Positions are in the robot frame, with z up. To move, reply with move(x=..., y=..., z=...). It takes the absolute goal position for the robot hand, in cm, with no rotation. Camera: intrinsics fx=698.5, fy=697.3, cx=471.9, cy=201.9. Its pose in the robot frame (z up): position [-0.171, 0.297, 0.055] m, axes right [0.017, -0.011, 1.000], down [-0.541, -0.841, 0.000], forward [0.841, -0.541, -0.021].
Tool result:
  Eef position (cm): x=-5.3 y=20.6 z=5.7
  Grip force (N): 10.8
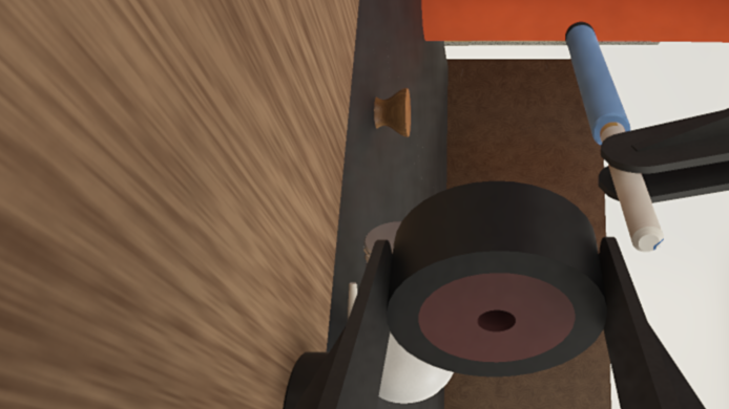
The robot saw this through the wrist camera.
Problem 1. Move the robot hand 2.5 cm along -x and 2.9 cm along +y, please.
move(x=-7.8, y=23.5, z=5.7)
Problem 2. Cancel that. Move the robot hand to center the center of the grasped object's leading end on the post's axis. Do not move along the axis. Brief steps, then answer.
Now at x=-5.3 y=20.6 z=5.7
Move by x=0.0 y=-0.2 z=3.5
x: -5.3 + 0.0 = -5.3
y: 20.6 - 0.2 = 20.4
z: 5.7 + 3.5 = 9.2
So: move(x=-5.3, y=20.4, z=9.2)
